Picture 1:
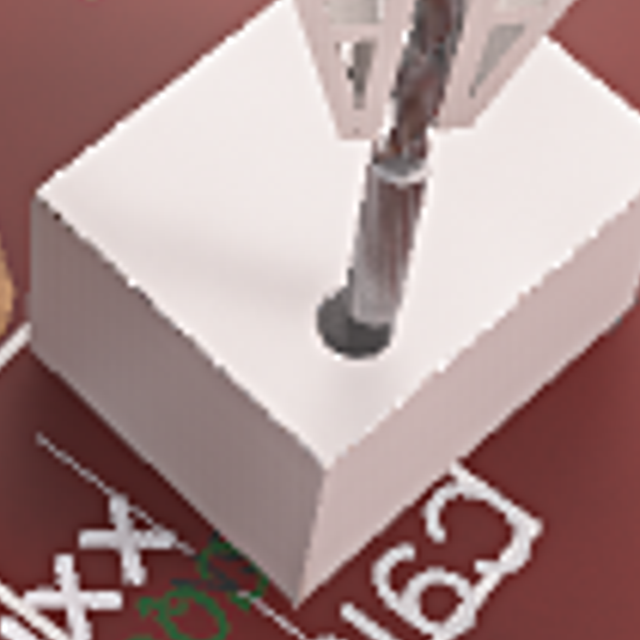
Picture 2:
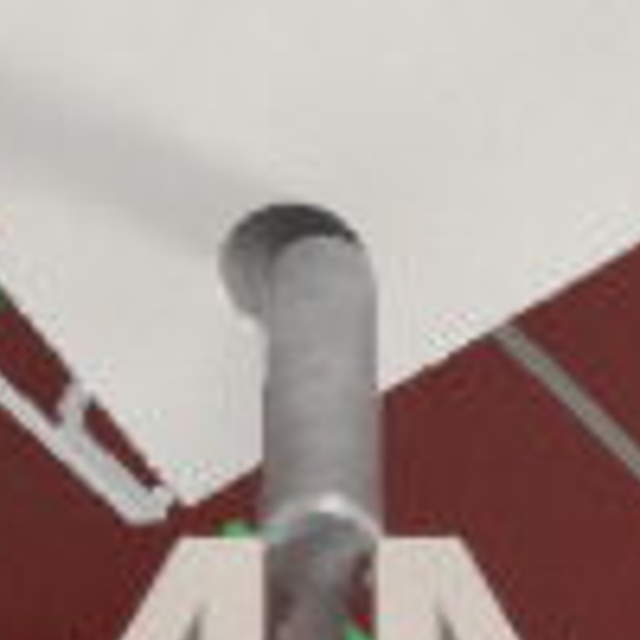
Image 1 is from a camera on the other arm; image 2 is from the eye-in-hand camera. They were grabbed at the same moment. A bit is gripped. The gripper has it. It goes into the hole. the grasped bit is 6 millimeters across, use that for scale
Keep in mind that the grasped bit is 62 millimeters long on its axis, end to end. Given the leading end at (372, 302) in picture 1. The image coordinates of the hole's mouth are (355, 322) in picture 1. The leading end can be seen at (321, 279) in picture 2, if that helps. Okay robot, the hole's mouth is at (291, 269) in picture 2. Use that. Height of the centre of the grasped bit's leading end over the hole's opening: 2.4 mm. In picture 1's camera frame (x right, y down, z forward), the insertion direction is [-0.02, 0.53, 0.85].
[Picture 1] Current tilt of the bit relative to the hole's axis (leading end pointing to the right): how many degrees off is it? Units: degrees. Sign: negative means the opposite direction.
1
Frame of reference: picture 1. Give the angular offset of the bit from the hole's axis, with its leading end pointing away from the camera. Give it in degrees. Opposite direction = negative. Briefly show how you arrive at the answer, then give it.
Leading end at (372, 302)
50 mm back along its center line: (426, 21)
If it were straight, that would be at (431, 38)
The difference has a component of 16.2 px further from the camera
At about 9.15 px/mm, that's 16.2 / 9.15 = 1.8 mm
Its back end leans asin(1.8 / 50) = 2° that way, so its leading end points nearer to the camera
Answer: -2
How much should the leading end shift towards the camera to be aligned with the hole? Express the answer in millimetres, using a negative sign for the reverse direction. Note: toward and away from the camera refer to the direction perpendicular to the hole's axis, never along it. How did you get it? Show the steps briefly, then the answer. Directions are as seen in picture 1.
Picture 1: leading end at (372, 302), hole at (355, 322)
Picture 2: leading end at (321, 279), hole at (291, 269)
Let g be the gap along the axis, d the offset away from picture 1's camera, and s the offset to the right in picture 1
s ≈ 1.3 mm
In picture 1 it looks 2.3 mm out along the axis: 0.48 g + 0.88 d = 2.3
In picture 2 it looks 0.5 mm out along the axis: 0.5 g - 0.81 d + 0.31 s = 0.5
Solving: g = 2.4 mm, d = 1.3 mm
Answer: 1.3
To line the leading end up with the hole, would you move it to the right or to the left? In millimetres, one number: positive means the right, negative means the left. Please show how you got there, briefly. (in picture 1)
Leading end at (372, 302), hole at (355, 322)
Gap along the axis ≈ 2.4 mm
Pushed straight in, it lands at (369, 314)
Its miss has a component of 12.4 px to the right
Scale that way ≈ 9.66 px/mm
Offset = 12.4 / 9.66 = 1.3 mm
Answer: -1.3
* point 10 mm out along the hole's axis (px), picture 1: (365, 275)
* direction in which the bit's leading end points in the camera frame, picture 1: [-0.01, 0.56, 0.83]
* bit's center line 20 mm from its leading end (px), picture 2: (321, 469)
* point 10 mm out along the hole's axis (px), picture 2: (289, 364)
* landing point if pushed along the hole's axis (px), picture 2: (321, 257)
